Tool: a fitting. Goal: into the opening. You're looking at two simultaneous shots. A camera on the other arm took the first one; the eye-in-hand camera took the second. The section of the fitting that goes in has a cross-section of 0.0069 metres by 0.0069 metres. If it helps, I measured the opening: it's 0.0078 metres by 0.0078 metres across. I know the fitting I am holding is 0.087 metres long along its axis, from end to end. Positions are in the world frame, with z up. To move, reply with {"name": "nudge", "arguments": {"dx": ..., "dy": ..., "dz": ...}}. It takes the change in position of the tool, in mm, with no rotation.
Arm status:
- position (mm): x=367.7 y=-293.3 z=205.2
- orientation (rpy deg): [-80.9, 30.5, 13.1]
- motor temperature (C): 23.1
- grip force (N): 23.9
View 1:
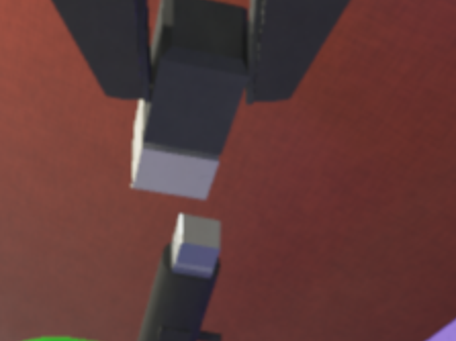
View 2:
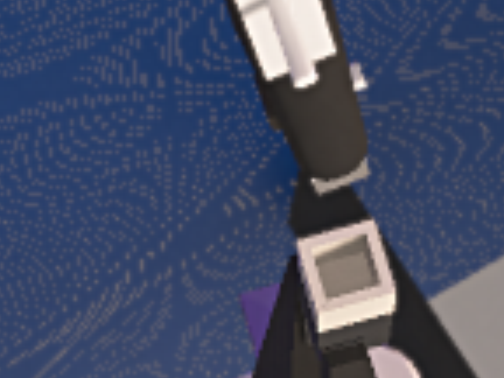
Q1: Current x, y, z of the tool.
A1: x=367.7 y=-293.3 z=205.2
